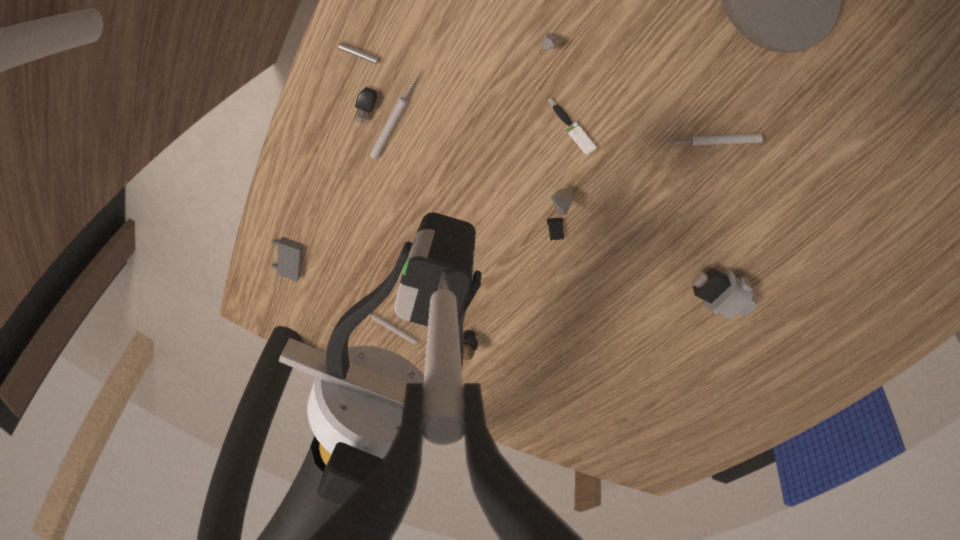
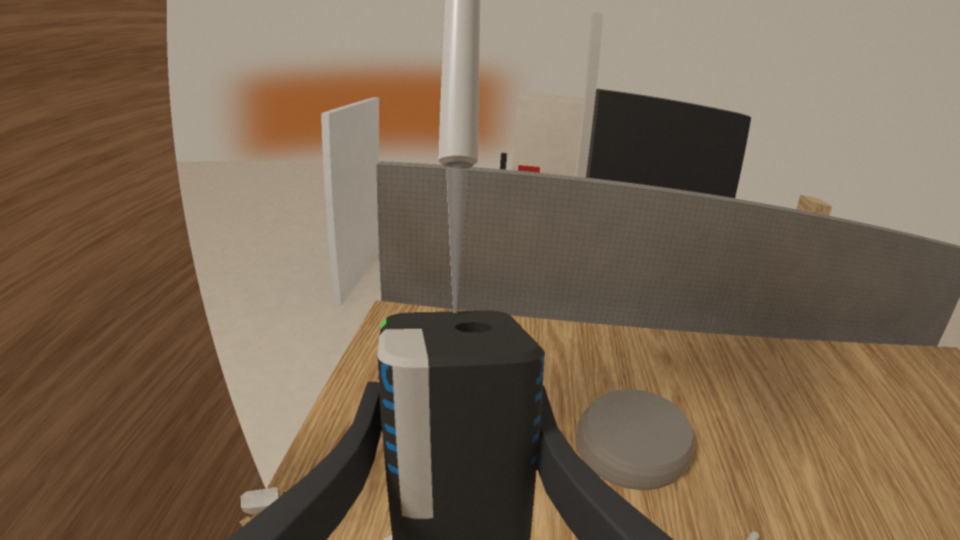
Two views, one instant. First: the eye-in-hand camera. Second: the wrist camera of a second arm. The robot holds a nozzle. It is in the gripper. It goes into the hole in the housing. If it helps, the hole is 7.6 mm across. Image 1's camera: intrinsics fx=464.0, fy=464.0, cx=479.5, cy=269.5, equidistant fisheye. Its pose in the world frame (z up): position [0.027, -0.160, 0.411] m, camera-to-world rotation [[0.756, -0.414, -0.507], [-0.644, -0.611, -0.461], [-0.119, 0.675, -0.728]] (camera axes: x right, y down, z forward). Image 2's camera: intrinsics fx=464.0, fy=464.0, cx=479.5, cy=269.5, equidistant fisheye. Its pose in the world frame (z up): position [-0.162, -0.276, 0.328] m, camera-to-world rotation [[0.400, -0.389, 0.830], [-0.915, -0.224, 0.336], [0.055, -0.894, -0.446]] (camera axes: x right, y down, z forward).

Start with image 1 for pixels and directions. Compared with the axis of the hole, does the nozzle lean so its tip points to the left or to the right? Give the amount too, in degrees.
3.0 degrees left
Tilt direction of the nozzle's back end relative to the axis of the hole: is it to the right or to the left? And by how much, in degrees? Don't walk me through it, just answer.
3.0 degrees right
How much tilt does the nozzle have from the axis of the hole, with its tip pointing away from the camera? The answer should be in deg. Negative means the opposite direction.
10.8
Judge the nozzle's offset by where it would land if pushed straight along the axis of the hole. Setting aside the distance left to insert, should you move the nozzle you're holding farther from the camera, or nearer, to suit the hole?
Farther
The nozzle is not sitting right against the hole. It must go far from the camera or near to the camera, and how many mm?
Far from the camera, by 11.1 mm.
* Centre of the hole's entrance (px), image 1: [441, 295]
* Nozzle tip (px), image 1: [443, 272]
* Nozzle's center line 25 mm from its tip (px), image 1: [443, 292]
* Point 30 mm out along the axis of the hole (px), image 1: [434, 335]
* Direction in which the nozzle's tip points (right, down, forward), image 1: [-0.07, -0.28, 0.96]
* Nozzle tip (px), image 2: [455, 313]
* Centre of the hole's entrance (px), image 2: [473, 327]
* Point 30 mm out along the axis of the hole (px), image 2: [475, 175]
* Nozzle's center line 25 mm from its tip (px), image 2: [457, 201]
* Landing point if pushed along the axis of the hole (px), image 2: [455, 314]
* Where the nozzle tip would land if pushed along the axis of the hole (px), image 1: [443, 272]
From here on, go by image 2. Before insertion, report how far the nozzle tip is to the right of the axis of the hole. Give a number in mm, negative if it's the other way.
-3.8
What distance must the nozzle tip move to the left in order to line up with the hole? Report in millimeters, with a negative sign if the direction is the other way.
-3.8
